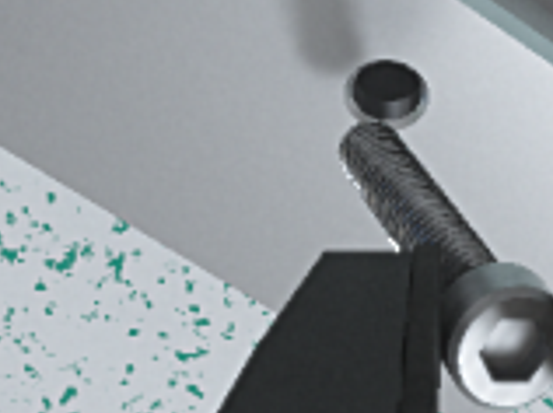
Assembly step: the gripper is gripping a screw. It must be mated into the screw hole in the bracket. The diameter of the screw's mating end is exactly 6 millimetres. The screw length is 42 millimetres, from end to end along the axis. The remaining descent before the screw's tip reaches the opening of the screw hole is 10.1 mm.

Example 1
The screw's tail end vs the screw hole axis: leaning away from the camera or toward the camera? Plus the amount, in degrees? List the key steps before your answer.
Tip at (369, 149)
30 mm back along its center line: (464, 281)
If it were straight, that would be at (343, 378)
The difference has a component of 86.8 px toward the camera
At about 10.22 px/mm, that's 86.8 / 10.22 = 8.5 mm
Its tail end leans asin(8.5 / 30) = 16° that way, so its tip points away from the camera
So: toward, 16 degrees
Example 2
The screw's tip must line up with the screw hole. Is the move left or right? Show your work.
Tip at (369, 149), screw hole at (386, 95)
Gap along the axis ≈ 10.1 mm
Pushed straight in, it lands at (376, 88)
Its miss has a component of 11.3 px left
Scale that way ≈ 10.38 px/mm
Offset = 11.3 / 10.38 = 1.1 mm
So: right
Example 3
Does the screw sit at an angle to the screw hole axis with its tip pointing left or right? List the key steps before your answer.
Tip at (369, 149)
30 mm back along its center line: (464, 281)
If it were straight, that would be at (343, 378)
The difference has a component of 109.3 px right
At about 13.16 px/mm, that's 109.3 / 13.16 = 8.3 mm
Its tail end leans asin(8.3 / 30) = 16° that way, so its tip points left
So: left
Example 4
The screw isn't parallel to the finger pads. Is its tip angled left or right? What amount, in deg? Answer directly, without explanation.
left, 18 degrees
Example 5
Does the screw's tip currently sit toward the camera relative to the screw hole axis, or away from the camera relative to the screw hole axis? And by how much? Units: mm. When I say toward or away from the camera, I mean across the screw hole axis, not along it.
toward, 0.8 mm
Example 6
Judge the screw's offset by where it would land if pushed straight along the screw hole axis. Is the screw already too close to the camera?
Yes
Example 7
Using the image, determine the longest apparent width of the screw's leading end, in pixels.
63 px
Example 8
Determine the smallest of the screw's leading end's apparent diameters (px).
57 px
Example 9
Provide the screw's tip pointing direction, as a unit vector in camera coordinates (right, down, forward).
[-0.31, -0.20, 0.93]
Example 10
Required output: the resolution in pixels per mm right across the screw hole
10.4
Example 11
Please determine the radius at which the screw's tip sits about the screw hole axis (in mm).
1.3 mm
